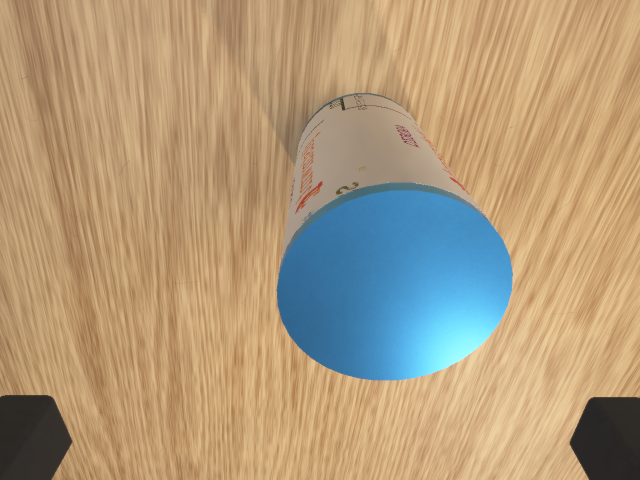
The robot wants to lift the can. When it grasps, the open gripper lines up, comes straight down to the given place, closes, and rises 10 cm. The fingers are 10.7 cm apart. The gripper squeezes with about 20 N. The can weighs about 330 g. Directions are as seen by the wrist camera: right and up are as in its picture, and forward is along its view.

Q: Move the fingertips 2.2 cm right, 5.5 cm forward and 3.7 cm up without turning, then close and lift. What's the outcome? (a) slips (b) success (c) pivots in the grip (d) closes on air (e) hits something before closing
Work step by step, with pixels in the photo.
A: Open fingertips: (226, 241) and (545, 242)
Their height above the table: 9.4 cm
Way in: clear.
The fingers overlap it by 2.8 cm from their tips.
Width at the pads: 6.5 cm
Once gripped, the pads press on it head-on.
Weight: about 330 g
Center of mass: (371, 206), 0.3 cm horizontally from the middle of where it's gripped
The pads can hold that.
Answer: b
